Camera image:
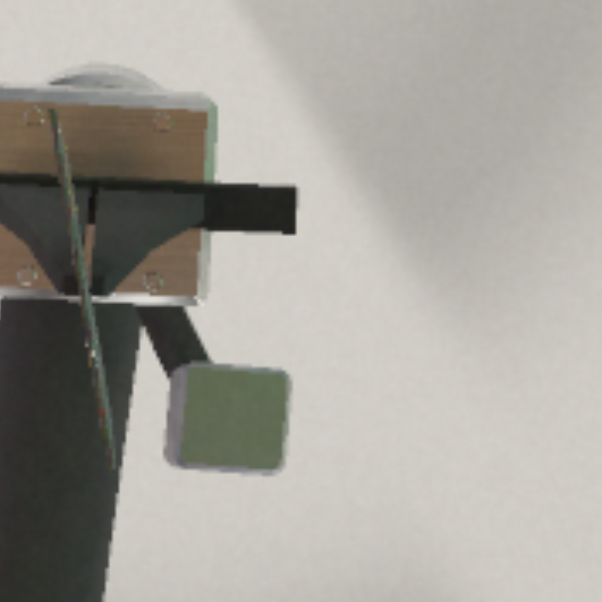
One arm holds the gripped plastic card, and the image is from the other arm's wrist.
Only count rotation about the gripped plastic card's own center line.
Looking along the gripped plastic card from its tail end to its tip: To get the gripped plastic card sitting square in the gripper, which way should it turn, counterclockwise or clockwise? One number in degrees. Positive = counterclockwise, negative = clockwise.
12.3
